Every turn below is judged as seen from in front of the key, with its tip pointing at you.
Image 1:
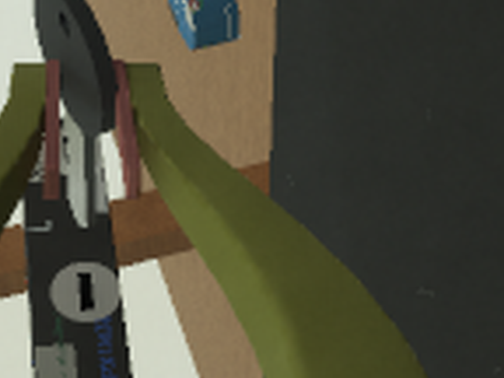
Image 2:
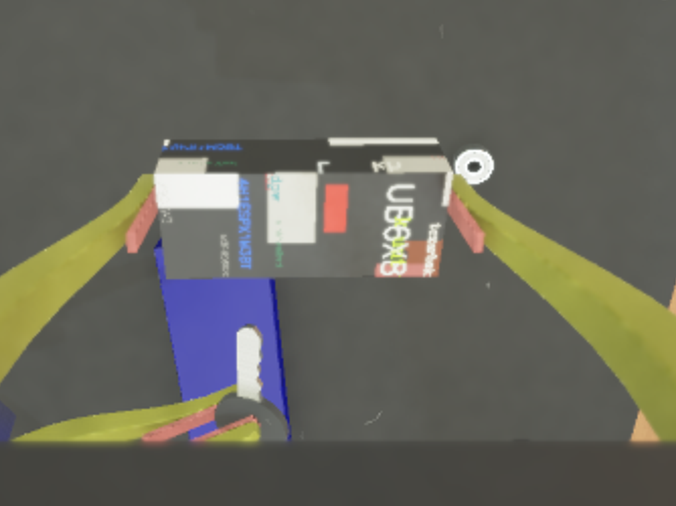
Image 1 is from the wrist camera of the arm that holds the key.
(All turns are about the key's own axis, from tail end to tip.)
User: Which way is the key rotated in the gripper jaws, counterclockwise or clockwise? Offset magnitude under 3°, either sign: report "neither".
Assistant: clockwise
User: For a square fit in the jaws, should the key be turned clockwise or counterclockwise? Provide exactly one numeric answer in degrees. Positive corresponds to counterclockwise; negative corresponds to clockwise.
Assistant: 25
